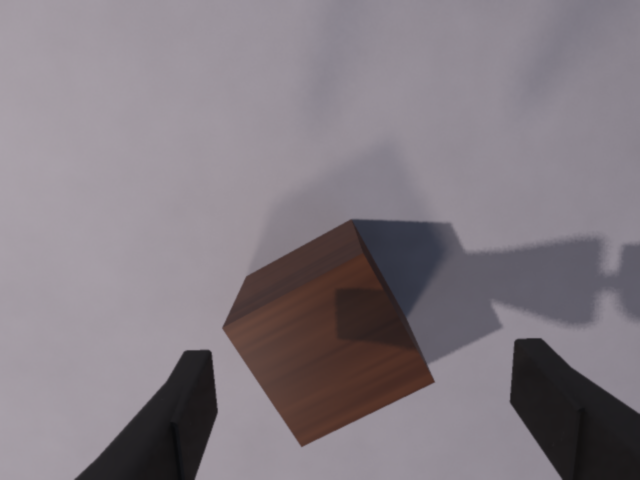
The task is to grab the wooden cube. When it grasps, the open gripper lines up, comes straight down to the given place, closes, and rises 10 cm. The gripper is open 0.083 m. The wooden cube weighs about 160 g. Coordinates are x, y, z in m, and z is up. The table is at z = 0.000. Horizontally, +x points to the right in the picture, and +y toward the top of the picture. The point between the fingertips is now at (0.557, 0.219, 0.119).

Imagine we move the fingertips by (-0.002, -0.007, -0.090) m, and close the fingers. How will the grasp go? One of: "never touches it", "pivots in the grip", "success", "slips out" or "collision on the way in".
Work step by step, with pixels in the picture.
Open fingertips: (253, 290) and (428, 284)
Their height above the table: 0.028 m
Way in: a finger hits the wooden cube at (233, 344).
Answer: collision on the way in

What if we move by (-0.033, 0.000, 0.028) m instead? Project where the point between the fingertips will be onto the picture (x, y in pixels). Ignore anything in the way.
(226, 444)

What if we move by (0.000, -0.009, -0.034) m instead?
(353, 348)

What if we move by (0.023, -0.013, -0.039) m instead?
(414, 352)

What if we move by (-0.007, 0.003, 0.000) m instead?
(336, 368)

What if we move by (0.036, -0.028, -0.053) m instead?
(437, 368)

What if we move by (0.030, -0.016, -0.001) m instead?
(465, 425)

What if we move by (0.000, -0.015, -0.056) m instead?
(349, 337)
